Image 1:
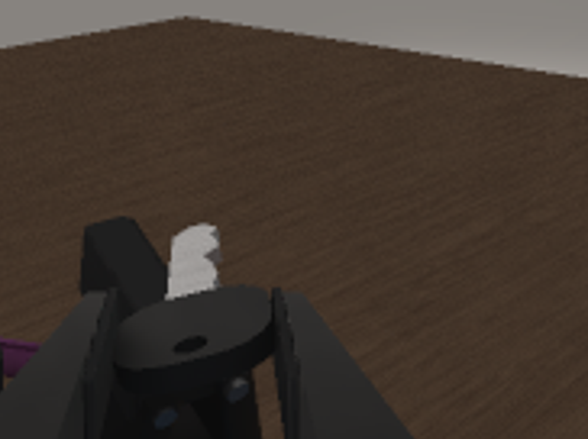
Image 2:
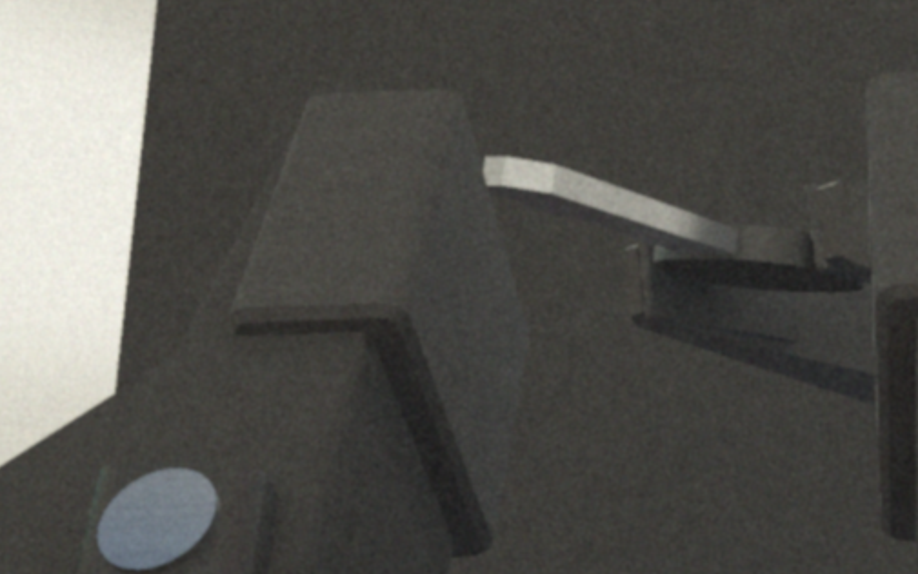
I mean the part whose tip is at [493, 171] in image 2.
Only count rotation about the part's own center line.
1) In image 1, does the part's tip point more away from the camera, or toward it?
away

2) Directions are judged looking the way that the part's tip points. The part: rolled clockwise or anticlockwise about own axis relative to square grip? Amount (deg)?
14.7° anticlockwise
